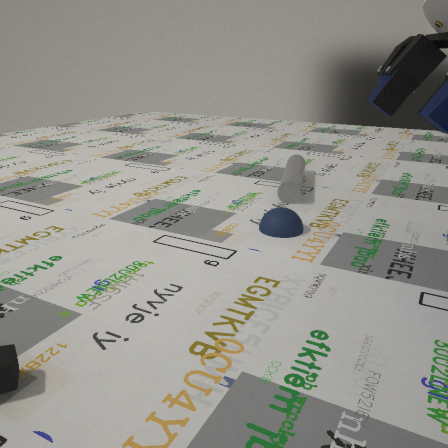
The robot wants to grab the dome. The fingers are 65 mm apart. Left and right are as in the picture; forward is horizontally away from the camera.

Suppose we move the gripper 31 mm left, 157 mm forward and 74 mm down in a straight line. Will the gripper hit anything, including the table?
Yes.
